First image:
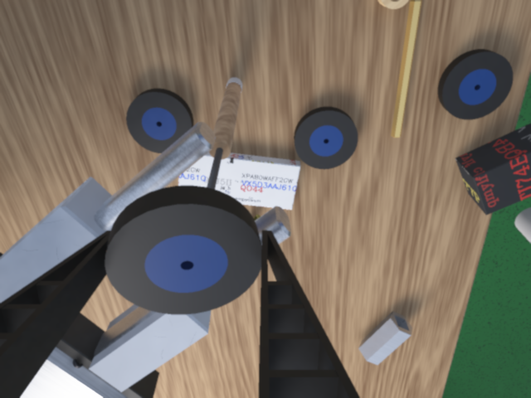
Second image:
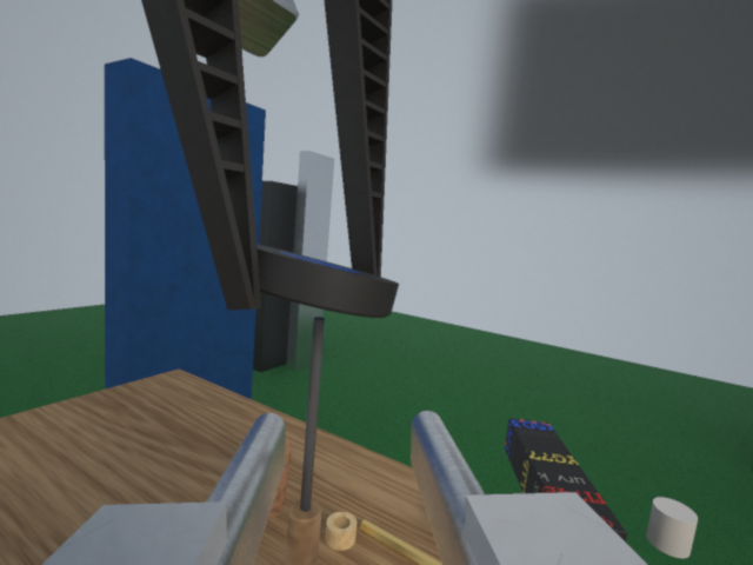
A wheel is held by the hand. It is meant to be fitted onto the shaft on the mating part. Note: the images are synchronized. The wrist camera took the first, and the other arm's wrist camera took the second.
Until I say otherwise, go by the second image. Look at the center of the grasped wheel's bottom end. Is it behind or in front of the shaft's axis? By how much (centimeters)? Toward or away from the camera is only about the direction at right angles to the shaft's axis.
in front, 0.26 cm
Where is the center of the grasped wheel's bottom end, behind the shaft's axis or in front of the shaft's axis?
in front
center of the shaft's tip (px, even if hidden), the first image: (201, 229)
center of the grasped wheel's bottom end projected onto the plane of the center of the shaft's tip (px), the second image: (311, 319)
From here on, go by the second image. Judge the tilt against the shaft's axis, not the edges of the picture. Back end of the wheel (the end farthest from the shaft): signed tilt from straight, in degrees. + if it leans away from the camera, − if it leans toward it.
4°
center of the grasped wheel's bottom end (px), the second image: (312, 295)
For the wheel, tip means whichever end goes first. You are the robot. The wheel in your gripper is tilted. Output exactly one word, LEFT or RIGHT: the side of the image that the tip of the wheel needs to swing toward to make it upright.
RIGHT
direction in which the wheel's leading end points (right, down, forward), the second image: [-0.26, 0.96, 0.05]
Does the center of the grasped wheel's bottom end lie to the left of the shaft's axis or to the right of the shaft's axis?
left
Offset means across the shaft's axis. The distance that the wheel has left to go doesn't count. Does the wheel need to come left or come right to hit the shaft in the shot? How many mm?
Right, 2.2 mm
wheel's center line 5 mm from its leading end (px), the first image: (186, 255)
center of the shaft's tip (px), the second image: (319, 317)
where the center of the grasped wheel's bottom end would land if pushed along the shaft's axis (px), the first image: (190, 230)
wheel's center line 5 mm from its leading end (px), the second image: (317, 277)
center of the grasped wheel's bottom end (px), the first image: (186, 243)
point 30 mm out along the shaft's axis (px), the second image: (327, 206)
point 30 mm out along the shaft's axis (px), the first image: (184, 302)
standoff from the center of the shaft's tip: 0.65 cm
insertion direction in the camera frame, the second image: [-0.09, 0.99, 0.14]
